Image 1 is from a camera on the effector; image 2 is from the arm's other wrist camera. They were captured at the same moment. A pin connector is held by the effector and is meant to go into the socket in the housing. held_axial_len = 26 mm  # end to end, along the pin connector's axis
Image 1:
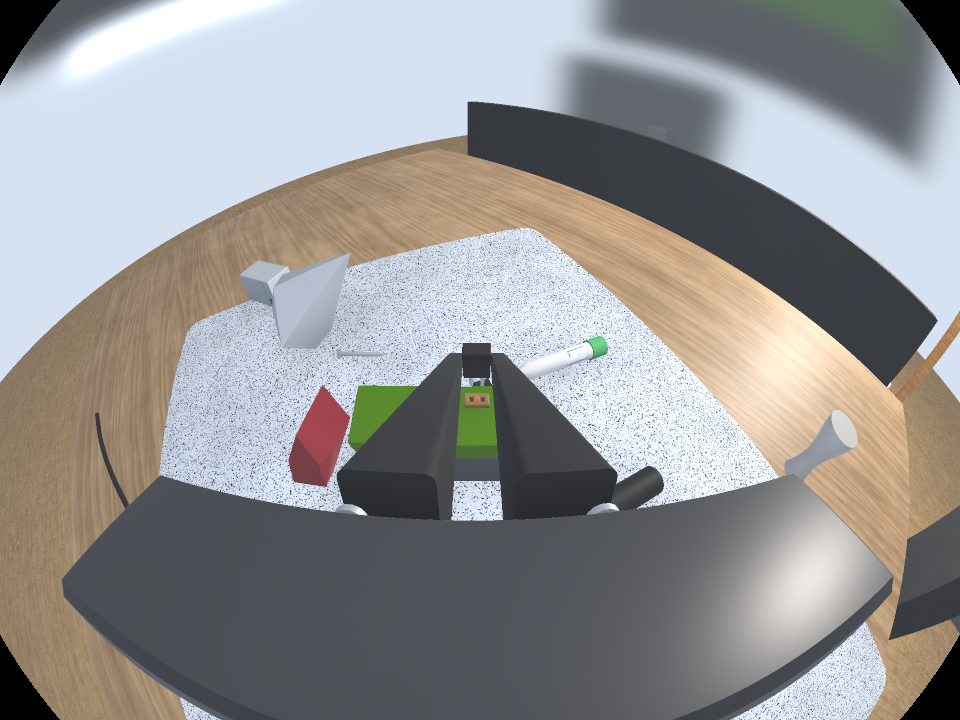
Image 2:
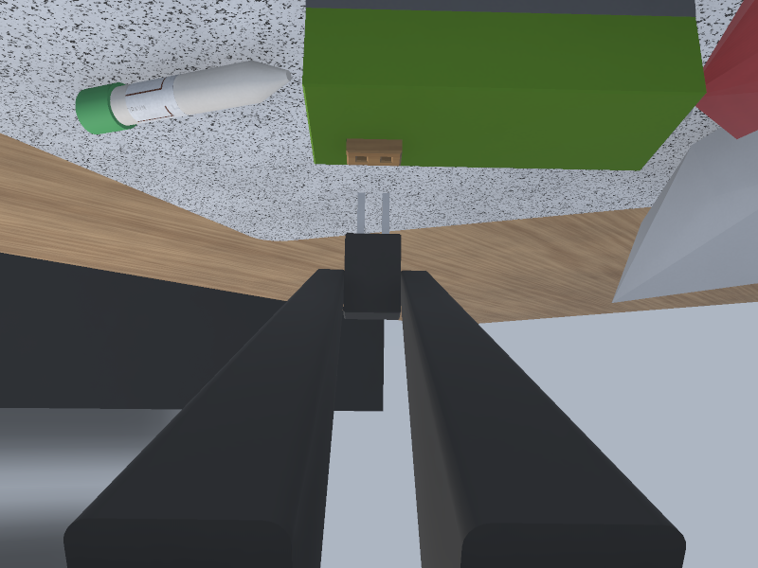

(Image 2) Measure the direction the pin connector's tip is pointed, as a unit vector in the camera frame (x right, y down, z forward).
[0.01, -0.96, 0.29]
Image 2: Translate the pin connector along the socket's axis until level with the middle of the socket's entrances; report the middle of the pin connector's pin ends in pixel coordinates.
[374, 169]
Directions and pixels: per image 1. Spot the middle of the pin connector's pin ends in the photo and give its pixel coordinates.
[476, 384]
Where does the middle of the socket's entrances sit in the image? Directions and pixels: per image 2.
[374, 159]
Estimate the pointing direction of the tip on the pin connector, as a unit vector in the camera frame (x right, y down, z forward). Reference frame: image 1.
[-0.01, 0.58, 0.81]
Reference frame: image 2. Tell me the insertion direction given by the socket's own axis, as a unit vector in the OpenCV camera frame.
[0.01, -0.96, 0.29]
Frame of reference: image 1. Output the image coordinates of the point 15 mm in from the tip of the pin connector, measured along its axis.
[476, 365]
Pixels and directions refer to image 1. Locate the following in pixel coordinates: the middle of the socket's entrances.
[476, 399]
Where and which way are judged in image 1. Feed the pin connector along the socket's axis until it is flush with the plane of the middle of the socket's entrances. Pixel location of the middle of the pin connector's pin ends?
[476, 390]
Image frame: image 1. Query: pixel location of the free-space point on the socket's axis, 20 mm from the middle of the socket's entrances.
[476, 375]
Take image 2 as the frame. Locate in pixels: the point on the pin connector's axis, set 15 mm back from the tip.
[372, 262]
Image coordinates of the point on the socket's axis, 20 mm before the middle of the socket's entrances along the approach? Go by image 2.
[372, 251]
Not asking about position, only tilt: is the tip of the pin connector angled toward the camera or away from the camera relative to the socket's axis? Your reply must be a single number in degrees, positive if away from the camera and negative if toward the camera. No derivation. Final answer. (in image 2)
0
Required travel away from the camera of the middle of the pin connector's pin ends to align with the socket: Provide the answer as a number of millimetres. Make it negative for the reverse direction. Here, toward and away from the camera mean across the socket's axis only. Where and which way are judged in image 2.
-4.3
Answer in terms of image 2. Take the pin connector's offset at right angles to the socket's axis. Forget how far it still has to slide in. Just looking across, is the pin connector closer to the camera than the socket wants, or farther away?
farther away
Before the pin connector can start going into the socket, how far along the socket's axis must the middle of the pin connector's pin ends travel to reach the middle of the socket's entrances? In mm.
5.8 mm
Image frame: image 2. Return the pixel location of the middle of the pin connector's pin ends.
[373, 194]
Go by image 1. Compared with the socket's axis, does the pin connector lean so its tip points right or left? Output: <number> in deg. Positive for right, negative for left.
0
